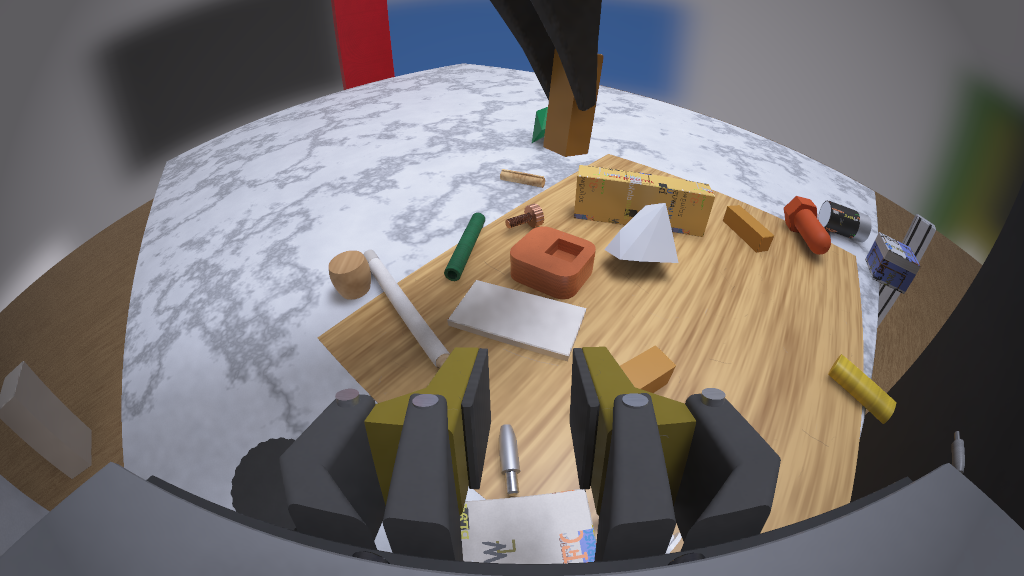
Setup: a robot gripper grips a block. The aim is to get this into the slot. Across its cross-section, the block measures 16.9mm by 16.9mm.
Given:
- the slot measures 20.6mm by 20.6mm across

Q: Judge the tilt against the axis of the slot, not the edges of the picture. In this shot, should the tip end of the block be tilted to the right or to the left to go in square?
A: It should be tilted to the right.
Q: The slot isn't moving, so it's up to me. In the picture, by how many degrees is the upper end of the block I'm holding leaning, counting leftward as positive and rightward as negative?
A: -5°
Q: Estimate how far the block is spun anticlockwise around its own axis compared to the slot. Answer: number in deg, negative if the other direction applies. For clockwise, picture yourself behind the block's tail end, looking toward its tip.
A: -20
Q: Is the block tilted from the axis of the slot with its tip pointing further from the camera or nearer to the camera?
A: Nearer
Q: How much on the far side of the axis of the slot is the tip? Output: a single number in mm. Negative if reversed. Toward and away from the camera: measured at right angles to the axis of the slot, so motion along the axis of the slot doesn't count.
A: -20
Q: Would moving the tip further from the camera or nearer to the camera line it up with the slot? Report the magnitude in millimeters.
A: Further, 20 mm
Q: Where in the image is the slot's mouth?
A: (564,249)
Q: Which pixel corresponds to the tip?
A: (565,150)
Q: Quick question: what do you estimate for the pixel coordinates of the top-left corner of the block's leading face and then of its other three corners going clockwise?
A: (544,147), (565,145), (586,154), (565,157)
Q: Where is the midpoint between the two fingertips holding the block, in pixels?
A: (571,103)
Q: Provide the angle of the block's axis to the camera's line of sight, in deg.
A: 74°
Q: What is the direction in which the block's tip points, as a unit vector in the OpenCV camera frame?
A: [-0.08, 0.79, 0.61]
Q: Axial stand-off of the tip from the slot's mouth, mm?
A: 79 mm
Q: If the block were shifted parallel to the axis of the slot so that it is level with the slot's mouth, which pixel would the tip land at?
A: (557,267)
